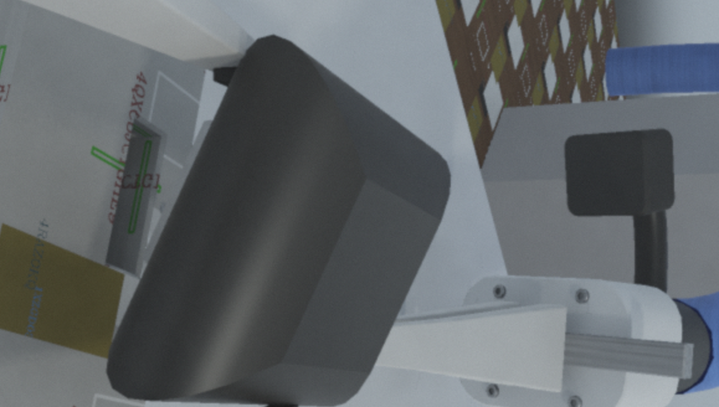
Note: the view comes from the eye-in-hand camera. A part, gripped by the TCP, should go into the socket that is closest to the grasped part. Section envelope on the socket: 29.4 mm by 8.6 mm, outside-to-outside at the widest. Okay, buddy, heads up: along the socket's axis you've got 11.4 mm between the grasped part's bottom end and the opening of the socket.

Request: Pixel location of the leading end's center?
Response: [186, 194]

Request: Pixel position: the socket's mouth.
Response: [137, 196]

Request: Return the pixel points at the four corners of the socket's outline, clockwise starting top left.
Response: [137, 117], [164, 136], [138, 275], [108, 262]

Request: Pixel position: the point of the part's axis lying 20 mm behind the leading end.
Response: [265, 233]

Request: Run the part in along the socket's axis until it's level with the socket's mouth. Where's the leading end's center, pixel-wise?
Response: [137, 195]

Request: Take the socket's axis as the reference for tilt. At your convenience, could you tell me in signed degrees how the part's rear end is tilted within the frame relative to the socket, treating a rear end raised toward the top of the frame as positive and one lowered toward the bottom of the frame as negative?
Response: -22°

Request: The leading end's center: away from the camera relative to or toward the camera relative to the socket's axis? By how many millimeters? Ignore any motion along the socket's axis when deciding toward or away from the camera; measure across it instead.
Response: 0.0 mm

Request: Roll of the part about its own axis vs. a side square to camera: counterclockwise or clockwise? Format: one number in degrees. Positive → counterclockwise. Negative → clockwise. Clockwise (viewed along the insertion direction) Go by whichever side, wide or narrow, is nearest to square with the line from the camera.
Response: 4

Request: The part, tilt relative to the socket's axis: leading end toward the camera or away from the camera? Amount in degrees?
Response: Away, 8°

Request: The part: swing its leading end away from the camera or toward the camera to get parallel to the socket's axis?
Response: Toward

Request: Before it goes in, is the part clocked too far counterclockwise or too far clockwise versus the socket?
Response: counterclockwise

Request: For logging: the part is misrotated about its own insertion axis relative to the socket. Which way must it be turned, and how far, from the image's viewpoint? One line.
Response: clockwise 8 degrees

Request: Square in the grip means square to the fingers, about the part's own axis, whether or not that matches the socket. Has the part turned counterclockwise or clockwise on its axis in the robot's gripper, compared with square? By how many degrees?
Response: Clockwise, 10°
